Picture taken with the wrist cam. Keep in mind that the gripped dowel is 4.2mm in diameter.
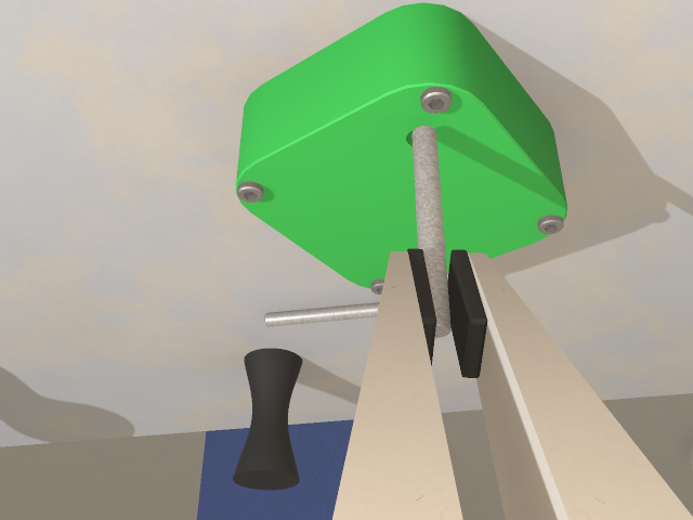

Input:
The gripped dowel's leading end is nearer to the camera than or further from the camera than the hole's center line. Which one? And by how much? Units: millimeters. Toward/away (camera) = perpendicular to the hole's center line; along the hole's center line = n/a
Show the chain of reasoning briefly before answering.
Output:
Tip at [424, 133], hole at [420, 138]
Gap along the axis ≈ 2.3 mm
Pushed straight in, it lands at [423, 123]
Its miss has a component of 14.9 px nearer to the camera
Scale that way ≈ 3.86 px/mm
Offset = 14.9 / 3.86 = 3.9 mm
Final answer: 3.9 mm nearer

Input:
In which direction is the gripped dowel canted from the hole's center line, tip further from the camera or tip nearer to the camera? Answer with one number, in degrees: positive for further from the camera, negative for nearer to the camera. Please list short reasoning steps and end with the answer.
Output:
If it were straight, the gripped dowel would be seen about 48° from end-on
It's seen about 48° from end-on
Its tail end leans 48 - 48 = 0°
Final answer: 0
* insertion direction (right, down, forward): [0.01, -0.84, 0.54]
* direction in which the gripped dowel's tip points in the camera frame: [0.01, -0.84, 0.54]
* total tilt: 0°
